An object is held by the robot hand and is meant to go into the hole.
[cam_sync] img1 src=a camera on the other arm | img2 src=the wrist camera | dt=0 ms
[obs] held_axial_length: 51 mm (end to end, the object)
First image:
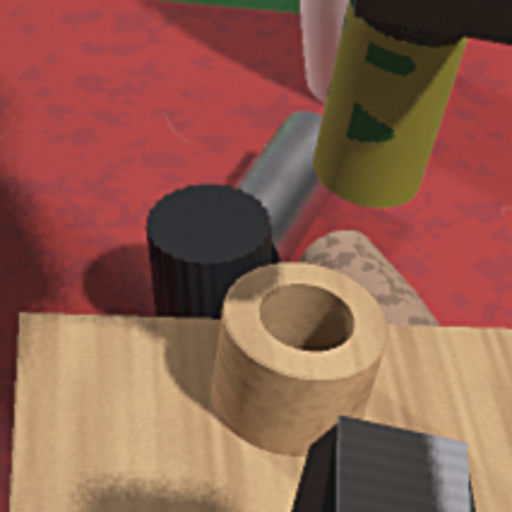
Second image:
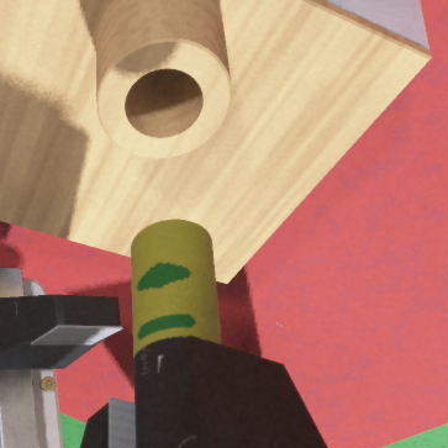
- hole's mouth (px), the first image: x=307, y=316
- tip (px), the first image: x=366, y=173
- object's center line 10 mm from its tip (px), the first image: x=384, y=108
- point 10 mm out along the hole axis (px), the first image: x=318, y=267
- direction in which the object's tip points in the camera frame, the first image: [-0.23, 0.62, 0.75]
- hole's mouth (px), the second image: x=163, y=105
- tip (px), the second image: x=171, y=246
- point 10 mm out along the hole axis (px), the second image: x=166, y=142
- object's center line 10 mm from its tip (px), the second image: x=173, y=293
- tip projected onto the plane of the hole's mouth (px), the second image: x=163, y=127
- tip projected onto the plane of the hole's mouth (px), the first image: x=325, y=337

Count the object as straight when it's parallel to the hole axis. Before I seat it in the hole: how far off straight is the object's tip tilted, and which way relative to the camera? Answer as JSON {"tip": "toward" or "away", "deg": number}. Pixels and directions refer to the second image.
{"tip": "toward", "deg": 1.8}

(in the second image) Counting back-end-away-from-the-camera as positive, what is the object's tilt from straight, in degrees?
1.8 degrees

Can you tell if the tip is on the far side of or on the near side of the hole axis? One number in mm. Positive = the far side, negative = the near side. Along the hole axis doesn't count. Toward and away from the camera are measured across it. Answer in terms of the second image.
+4.8

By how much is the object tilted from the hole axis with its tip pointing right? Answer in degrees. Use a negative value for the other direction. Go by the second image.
+0.2

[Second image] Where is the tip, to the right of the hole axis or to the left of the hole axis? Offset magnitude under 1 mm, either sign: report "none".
none

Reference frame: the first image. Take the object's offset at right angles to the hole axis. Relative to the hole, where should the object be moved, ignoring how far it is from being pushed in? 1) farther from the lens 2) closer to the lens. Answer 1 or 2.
1

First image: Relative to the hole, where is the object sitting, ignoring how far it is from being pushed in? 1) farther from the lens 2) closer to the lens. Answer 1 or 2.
2
